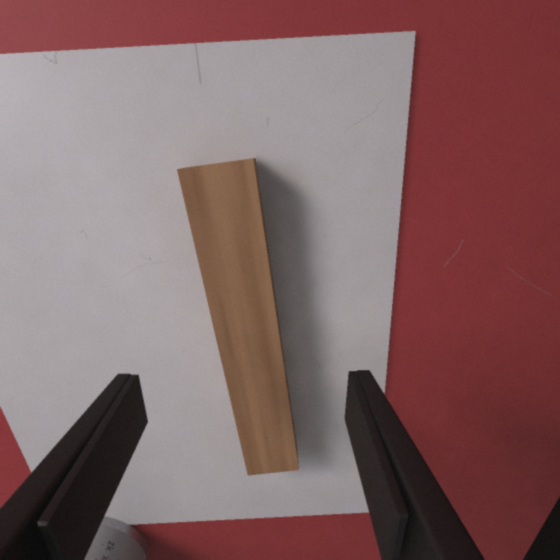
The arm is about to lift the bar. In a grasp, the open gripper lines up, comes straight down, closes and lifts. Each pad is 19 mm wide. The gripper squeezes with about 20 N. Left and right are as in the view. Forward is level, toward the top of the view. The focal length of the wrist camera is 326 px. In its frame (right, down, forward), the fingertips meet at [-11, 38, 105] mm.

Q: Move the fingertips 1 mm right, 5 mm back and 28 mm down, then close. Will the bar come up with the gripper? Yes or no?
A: No

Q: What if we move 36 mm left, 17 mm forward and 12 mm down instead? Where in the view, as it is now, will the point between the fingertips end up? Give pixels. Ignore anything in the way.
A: [139, 332]

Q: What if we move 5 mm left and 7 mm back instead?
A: [230, 414]

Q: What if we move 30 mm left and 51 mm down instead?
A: [190, 320]

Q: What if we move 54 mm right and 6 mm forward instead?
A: [414, 380]

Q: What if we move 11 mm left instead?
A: [212, 397]

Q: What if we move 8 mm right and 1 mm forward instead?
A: [270, 394]

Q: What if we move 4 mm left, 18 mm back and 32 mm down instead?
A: [243, 379]
